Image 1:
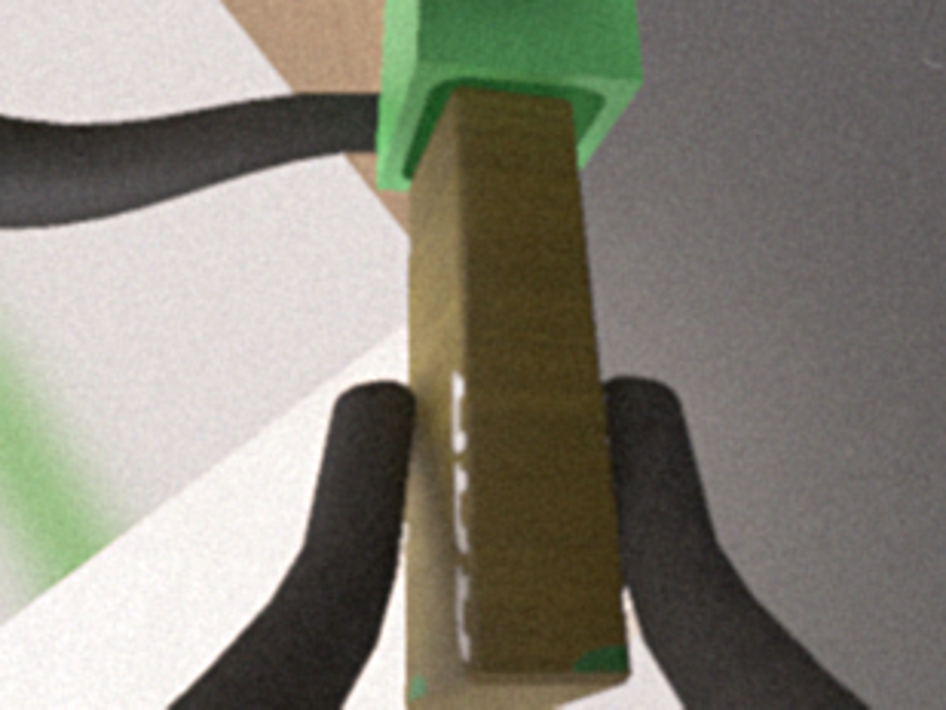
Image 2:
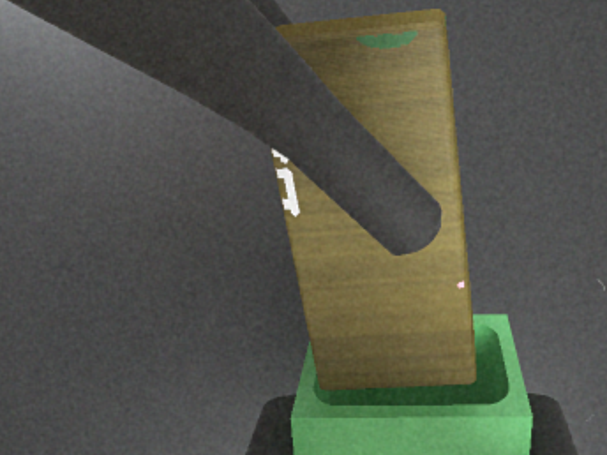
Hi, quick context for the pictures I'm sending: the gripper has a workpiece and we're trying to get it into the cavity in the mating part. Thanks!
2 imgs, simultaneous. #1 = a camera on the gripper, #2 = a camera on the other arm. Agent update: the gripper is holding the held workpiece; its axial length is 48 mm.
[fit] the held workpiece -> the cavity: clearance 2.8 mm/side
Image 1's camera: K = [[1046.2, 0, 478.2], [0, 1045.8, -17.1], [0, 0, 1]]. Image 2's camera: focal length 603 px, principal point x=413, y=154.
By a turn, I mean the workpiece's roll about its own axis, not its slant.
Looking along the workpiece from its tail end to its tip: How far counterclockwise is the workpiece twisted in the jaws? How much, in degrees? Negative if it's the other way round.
-16.8
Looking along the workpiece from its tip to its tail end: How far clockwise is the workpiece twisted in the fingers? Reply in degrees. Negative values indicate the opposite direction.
-16.8
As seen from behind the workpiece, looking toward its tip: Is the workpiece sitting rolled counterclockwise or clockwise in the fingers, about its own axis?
clockwise
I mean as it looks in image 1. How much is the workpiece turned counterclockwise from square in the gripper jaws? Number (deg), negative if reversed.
-16.8
